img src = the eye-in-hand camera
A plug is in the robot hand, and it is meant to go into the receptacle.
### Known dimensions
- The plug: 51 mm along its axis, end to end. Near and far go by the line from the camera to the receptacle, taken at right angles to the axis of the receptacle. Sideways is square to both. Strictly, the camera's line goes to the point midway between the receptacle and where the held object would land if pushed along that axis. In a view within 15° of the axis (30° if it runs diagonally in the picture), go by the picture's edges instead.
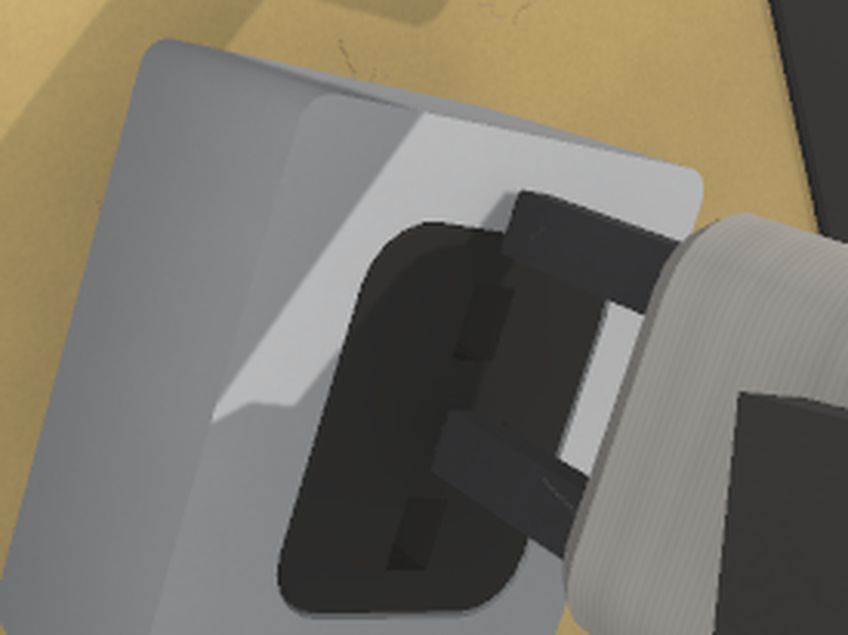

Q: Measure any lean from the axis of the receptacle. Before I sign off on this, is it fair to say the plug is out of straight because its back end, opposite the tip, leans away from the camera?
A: Yes

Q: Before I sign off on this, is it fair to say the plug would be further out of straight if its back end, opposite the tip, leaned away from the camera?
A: Yes

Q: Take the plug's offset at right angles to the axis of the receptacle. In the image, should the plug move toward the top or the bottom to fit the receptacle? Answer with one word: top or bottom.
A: bottom
